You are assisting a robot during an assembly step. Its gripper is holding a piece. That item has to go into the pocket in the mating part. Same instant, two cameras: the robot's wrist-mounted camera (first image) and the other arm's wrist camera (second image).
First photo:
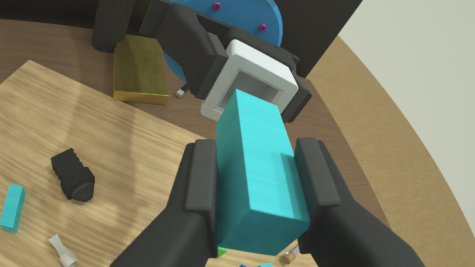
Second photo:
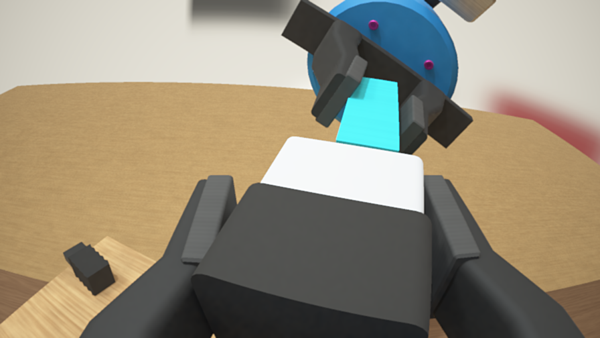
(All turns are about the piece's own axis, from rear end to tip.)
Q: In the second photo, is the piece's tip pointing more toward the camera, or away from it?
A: toward

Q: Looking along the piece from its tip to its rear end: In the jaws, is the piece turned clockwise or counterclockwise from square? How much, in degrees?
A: counterclockwise, 26.9°

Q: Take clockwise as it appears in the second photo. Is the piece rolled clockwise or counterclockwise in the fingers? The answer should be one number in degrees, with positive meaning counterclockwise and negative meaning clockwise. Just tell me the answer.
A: +26.9
